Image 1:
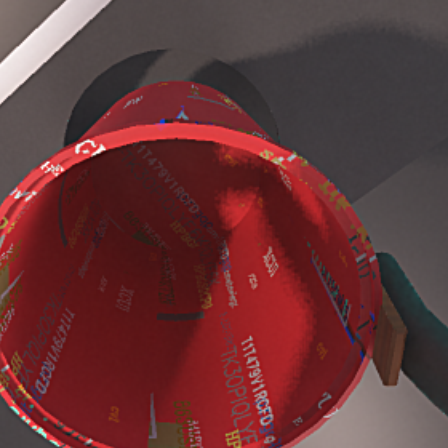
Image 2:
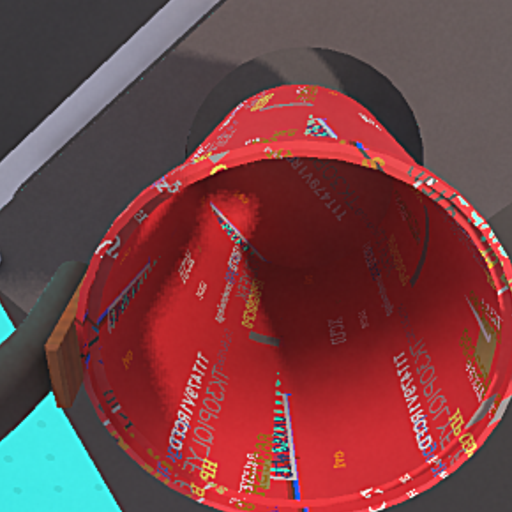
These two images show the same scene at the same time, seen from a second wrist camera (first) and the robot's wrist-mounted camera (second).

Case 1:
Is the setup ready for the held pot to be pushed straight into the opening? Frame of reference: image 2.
Yes. It's lined up and straight, so guide it straight in.
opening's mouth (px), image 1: (171, 161)
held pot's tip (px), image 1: (175, 171)
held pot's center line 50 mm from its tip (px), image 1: (175, 271)
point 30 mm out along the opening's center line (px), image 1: (169, 209)
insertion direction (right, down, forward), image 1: [0.01, -0.46, 0.89]
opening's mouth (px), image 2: (304, 170)
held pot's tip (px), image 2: (300, 182)
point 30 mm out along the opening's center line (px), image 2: (307, 224)
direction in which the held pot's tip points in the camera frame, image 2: [0.00, -0.46, 0.89]
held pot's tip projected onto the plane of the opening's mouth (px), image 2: (299, 171)
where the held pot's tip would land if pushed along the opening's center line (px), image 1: (176, 160)

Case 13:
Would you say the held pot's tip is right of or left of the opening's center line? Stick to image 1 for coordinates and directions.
right

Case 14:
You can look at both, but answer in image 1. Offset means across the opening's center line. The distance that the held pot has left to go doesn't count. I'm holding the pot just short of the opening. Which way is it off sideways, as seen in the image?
Right.

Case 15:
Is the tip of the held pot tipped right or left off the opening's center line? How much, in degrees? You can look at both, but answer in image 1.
left, 0.5°

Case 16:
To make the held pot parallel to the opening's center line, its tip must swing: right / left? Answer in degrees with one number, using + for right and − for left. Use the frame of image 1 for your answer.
+0.5
